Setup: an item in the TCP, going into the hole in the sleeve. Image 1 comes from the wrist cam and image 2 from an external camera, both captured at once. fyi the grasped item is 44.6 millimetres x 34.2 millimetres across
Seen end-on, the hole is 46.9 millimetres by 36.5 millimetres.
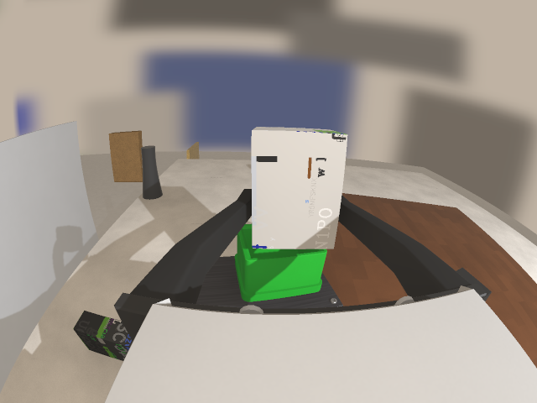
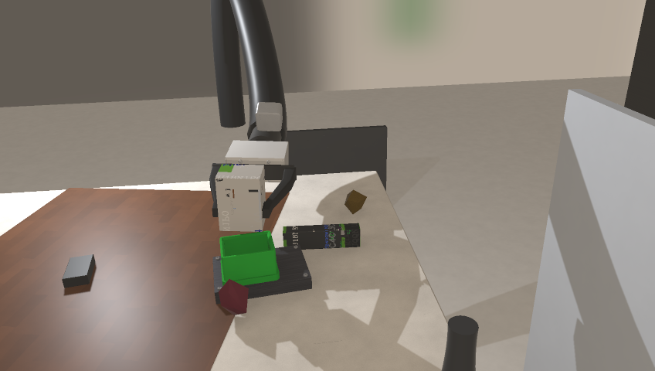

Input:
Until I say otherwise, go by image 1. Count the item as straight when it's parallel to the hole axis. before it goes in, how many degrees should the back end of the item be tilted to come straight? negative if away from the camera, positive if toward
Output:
+3°

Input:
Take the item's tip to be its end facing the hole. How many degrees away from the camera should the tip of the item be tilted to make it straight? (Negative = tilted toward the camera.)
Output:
3°

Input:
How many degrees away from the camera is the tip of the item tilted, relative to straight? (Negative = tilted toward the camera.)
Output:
-3°

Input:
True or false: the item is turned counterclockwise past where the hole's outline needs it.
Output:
False

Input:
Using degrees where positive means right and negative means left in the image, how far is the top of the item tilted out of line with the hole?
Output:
-3°

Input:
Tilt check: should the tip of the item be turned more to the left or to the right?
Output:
left

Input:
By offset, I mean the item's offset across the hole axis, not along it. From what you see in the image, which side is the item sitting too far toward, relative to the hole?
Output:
The right

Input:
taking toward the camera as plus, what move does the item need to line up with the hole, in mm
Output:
-17.6 mm

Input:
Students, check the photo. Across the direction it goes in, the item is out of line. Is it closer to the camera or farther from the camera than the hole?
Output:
Closer
